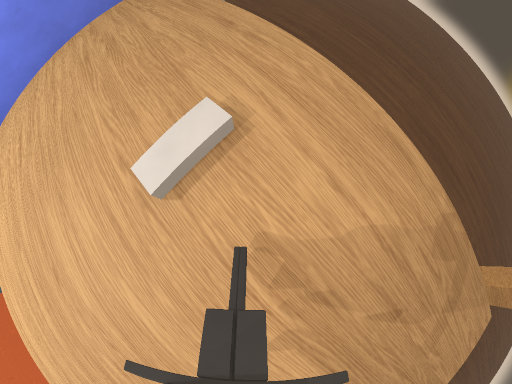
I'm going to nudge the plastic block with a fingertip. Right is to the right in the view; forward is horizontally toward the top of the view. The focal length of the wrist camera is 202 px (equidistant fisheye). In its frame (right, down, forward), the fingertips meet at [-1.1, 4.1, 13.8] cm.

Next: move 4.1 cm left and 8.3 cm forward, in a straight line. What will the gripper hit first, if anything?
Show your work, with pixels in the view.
Path of the gripper's tip: [240, 250] to [191, 142]
Height above the table: 1.2 cm to 1.2 cm
After 7.6 cm, a finger hits the plastic block at [192, 154].
Answer: The plastic block
